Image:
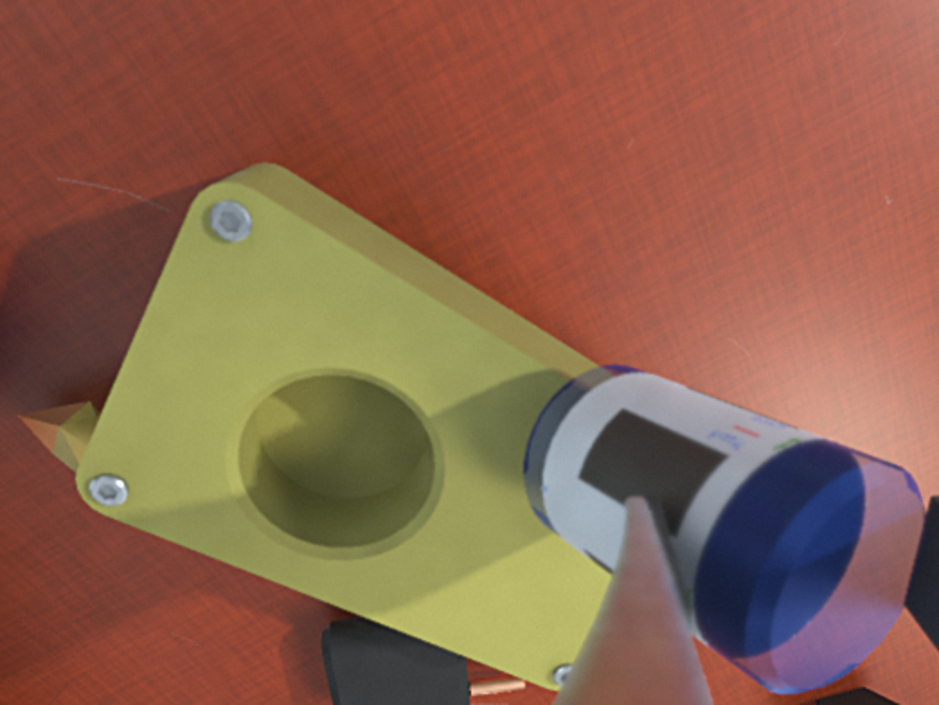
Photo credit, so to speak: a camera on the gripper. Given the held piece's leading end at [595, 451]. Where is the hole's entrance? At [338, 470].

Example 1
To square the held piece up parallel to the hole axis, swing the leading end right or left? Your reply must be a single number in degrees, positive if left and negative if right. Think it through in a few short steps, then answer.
Leading end at [595, 451]
50 mm back along its center line: [820, 573]
If it were straight, that would be at [690, 619]
The difference has a component of 145.1 px right
At about 7.86 px/mm, that's 145.1 / 7.86 = 18.5 mm
Its back end leans asin(18.5 / 50) = 22° that way, so its leading end points left
Answer: -22
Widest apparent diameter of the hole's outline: 199 px
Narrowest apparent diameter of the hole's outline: 173 px
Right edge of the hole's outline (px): [433, 453]
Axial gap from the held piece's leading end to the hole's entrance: 6.4 mm
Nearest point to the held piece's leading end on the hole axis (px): [336, 486]
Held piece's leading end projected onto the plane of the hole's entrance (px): [587, 437]
